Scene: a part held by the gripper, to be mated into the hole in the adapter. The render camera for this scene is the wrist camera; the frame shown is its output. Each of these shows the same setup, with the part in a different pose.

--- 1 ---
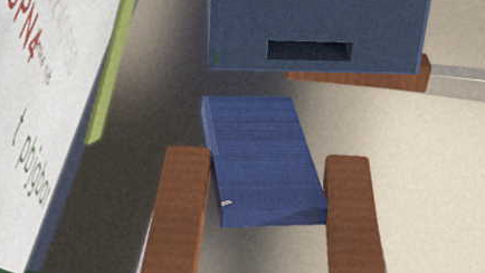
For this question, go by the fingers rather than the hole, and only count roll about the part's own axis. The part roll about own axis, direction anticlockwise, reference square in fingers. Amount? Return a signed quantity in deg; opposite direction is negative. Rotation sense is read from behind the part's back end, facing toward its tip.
-4
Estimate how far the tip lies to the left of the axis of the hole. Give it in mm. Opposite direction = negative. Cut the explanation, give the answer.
+16

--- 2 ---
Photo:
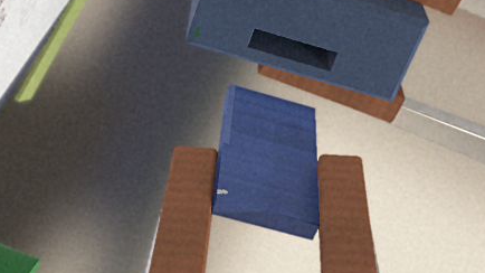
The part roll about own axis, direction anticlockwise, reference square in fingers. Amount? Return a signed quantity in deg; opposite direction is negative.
-15
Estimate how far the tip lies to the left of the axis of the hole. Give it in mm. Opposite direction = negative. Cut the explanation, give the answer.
+6

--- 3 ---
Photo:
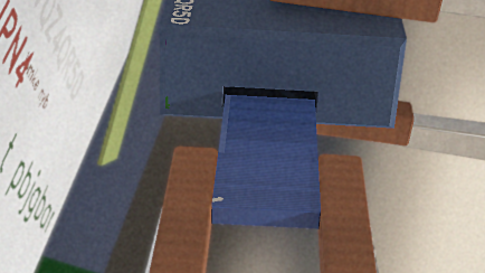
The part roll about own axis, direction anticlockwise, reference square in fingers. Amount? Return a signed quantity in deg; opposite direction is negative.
0
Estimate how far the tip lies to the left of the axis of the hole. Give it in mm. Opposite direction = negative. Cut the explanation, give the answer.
0

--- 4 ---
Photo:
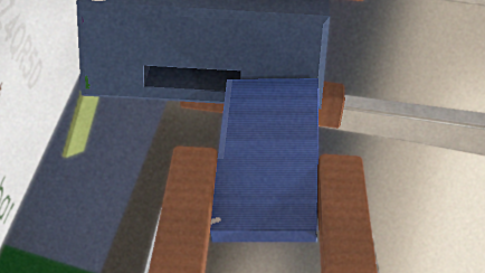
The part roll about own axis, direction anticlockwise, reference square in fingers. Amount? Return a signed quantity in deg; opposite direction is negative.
+7
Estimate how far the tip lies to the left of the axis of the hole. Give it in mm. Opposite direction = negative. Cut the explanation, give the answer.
-17
